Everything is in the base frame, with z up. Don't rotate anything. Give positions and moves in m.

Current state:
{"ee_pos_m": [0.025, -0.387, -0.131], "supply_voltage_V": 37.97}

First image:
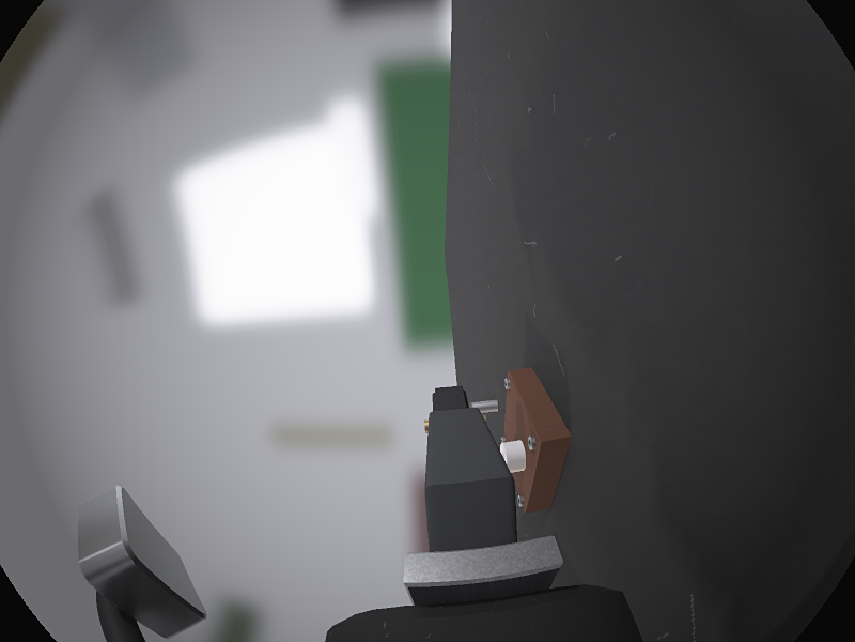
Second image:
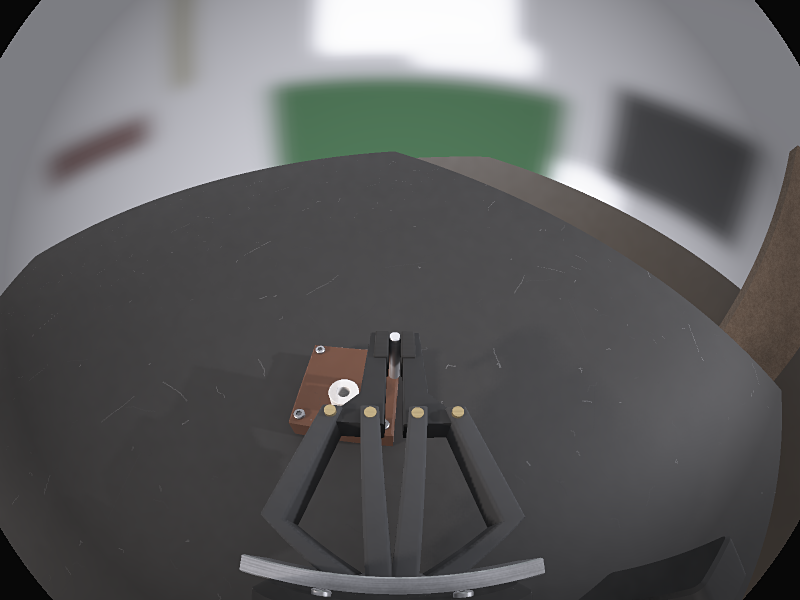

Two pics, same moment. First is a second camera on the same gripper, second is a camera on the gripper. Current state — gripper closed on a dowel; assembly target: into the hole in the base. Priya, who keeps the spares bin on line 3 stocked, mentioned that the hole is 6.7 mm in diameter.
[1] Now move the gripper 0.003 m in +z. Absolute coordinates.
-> [0.025, -0.387, -0.128]

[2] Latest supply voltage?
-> 37.97 V
